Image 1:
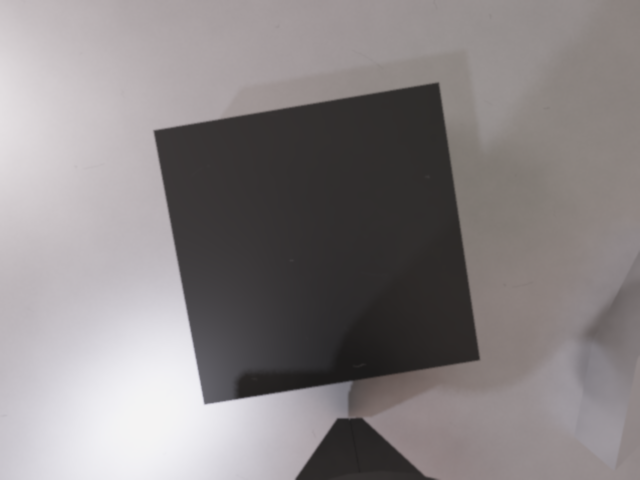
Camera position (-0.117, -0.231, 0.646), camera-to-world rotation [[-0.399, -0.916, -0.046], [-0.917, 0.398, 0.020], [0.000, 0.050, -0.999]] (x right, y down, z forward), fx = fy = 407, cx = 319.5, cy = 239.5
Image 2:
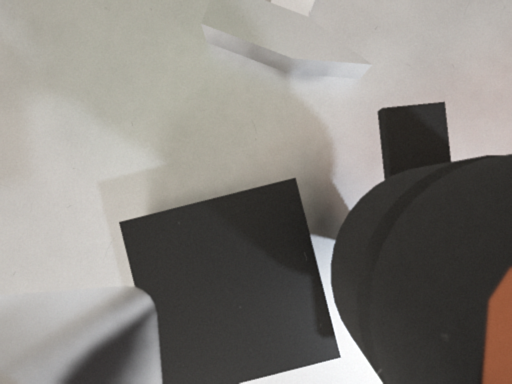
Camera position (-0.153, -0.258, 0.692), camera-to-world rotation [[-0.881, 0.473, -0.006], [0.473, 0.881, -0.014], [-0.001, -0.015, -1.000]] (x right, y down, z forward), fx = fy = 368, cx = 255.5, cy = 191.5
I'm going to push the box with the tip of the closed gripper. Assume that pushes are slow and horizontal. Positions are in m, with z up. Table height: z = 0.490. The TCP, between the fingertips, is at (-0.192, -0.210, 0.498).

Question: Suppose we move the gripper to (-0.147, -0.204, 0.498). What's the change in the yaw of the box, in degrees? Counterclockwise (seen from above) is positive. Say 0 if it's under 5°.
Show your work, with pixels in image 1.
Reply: The push goes from (349, 427) to (286, 324).
In image 1, it goes mostly up.
The center of mass is at (319, 243).
The push's line passes left of the center of mass.
Pushing up, left of the center of mass, turns it clockwise.
Answer: -13

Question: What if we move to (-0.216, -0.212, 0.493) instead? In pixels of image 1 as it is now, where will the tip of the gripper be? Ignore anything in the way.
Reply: (377, 473)
